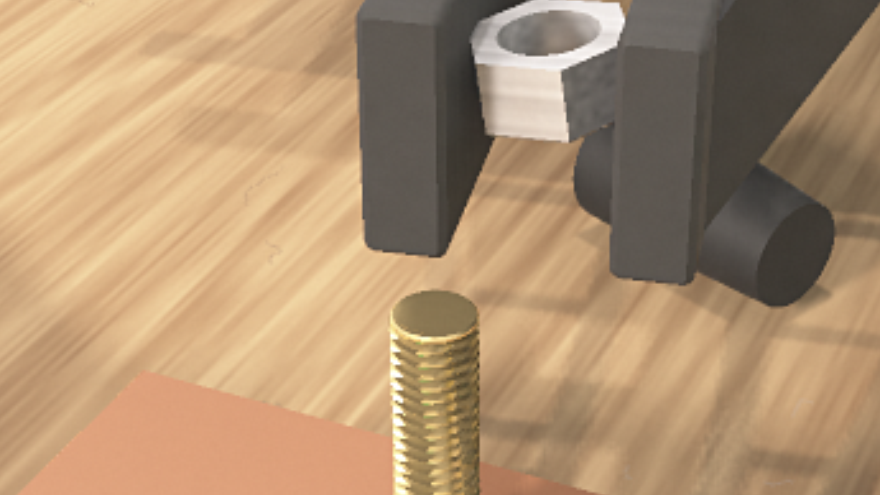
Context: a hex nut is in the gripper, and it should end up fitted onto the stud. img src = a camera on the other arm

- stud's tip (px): (434, 313)
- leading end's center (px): (558, 106)
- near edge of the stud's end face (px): (433, 339)
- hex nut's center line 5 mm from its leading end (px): (549, 34)
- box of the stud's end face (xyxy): [389, 288, 479, 339]
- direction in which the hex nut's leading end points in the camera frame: [0.09, 0.87, 0.49]
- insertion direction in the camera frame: [-0.04, 0.86, 0.51]
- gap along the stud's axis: 13.7 mm
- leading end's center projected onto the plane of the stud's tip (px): (554, 287)
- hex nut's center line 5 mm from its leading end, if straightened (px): (559, 34)
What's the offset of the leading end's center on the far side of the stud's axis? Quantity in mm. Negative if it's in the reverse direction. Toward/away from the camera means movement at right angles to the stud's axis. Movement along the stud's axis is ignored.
3.0
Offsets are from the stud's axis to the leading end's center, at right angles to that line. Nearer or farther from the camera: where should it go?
nearer
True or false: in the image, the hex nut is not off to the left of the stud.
True
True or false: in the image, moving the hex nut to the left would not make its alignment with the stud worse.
True
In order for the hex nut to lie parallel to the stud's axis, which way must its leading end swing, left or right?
left
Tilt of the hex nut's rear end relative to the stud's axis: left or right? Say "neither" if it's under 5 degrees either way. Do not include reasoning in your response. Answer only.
left
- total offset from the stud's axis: 8.4 mm
